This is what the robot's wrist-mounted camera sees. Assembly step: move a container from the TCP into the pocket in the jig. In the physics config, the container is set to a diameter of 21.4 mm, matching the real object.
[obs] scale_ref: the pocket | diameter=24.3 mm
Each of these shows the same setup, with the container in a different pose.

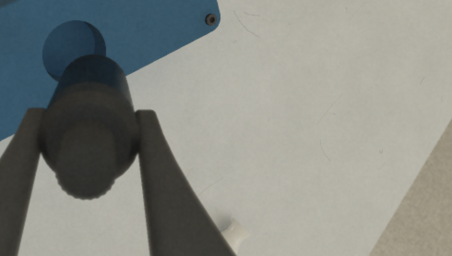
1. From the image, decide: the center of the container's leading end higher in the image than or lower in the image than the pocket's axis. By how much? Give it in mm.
6.2 mm lower

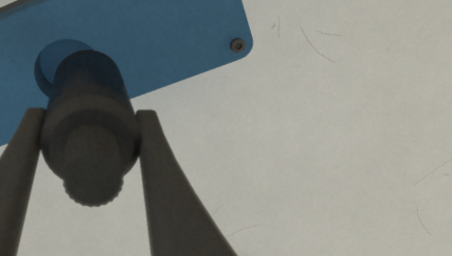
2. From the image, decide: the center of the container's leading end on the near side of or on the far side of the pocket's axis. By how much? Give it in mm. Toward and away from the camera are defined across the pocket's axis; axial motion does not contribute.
2.8 mm to the near side

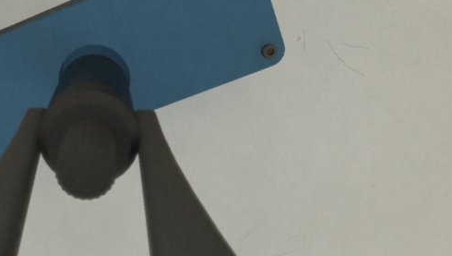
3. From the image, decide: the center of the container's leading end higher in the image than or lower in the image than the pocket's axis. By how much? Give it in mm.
0.0 mm
